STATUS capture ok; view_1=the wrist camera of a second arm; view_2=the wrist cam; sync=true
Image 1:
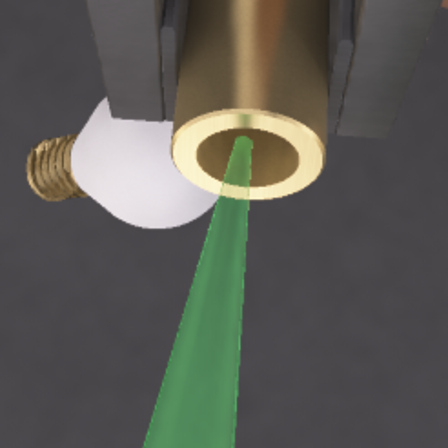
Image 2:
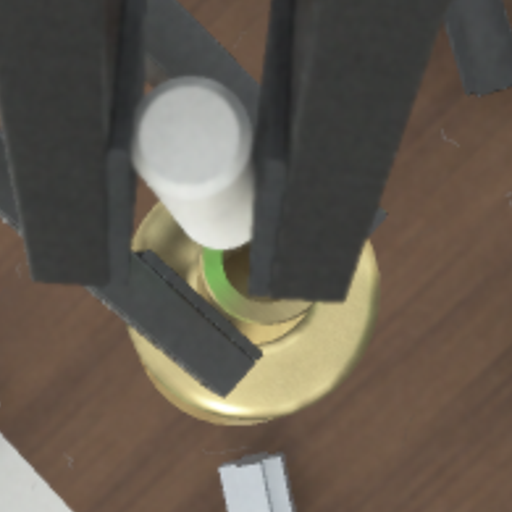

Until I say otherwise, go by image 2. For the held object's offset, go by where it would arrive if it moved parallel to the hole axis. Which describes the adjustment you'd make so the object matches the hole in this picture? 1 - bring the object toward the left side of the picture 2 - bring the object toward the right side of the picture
2
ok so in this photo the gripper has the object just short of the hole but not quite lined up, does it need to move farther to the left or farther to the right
farther to the right
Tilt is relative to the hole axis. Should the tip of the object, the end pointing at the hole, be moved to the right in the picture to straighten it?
No
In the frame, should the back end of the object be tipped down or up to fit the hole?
up
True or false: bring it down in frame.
True
